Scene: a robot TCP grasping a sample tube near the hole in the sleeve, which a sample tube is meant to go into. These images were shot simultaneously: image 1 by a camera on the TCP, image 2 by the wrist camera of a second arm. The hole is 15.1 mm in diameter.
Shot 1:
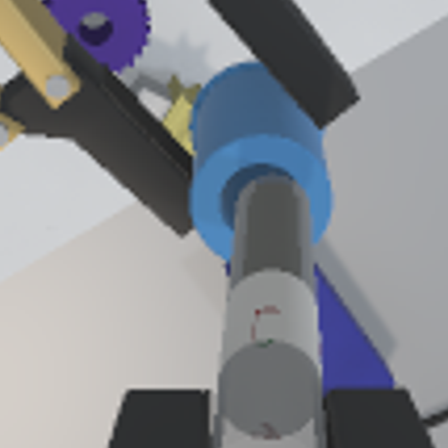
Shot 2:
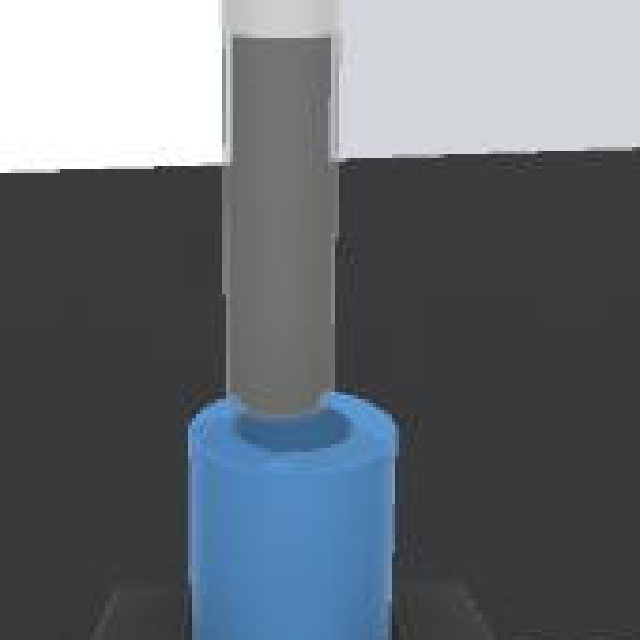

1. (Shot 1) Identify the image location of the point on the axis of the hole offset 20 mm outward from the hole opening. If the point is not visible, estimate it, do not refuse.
(264, 249)
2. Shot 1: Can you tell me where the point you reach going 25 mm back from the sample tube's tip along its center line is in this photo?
(272, 260)
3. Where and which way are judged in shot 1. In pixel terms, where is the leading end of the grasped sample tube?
(273, 208)
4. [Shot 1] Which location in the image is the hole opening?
(261, 203)
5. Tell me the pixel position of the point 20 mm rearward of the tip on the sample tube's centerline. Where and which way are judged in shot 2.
(280, 247)
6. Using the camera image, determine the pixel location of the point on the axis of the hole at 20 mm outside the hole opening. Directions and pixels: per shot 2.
(294, 269)
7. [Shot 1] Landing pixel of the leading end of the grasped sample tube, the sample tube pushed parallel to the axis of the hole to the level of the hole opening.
(272, 202)
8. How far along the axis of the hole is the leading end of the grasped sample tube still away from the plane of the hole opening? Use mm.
2.7 mm
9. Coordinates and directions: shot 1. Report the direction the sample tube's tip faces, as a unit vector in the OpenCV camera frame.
[-0.01, -0.17, 0.99]
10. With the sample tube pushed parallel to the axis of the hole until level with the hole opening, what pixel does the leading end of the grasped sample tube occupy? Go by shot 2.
(279, 421)
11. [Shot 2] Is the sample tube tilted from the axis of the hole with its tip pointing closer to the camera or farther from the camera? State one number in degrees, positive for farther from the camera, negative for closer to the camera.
4
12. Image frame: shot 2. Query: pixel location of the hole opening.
(293, 425)
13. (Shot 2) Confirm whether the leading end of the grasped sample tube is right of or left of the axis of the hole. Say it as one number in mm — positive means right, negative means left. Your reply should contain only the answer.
-1.7
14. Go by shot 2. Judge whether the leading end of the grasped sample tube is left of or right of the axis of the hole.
left
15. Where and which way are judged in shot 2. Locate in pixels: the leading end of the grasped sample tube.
(279, 401)
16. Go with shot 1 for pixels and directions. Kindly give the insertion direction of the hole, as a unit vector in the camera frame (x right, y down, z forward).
[-0.05, -0.22, 0.97]
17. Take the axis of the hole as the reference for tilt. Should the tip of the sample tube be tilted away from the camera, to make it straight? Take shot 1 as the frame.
No
